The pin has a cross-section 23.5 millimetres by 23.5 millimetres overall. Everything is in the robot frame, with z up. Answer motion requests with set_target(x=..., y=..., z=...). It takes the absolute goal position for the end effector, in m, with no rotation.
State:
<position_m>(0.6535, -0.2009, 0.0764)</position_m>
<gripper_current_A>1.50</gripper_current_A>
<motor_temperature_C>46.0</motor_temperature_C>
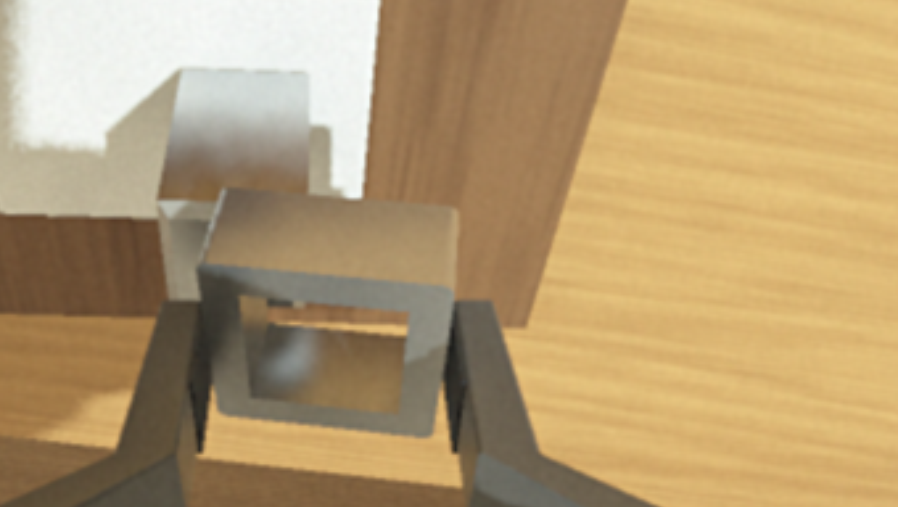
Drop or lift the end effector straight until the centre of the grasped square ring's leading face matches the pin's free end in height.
set_target(x=0.6535, y=-0.2009, z=0.0739)
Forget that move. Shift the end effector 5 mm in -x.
set_target(x=0.6485, y=-0.2009, z=0.0764)
